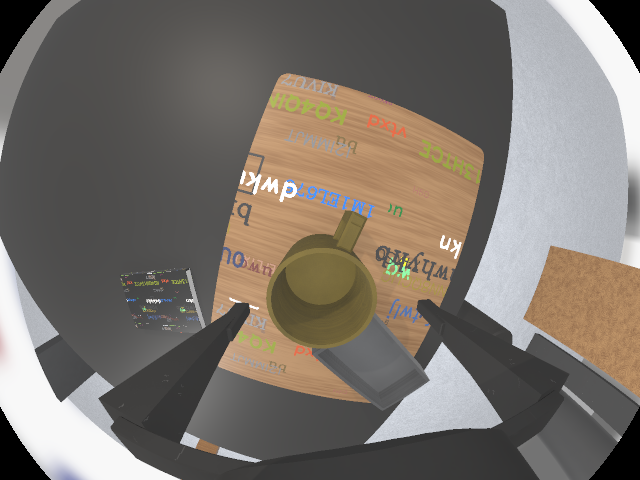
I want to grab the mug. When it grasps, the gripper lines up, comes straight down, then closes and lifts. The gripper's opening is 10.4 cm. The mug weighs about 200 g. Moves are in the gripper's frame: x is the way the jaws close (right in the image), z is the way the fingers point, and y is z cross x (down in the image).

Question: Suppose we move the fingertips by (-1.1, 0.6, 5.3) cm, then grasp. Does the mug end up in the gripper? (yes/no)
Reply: yes

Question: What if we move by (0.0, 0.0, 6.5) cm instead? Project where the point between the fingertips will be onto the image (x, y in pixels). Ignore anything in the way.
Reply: (330, 277)

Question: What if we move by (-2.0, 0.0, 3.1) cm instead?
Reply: (305, 291)

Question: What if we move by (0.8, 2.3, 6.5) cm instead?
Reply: (338, 301)

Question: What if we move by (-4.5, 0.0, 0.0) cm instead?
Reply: (260, 308)
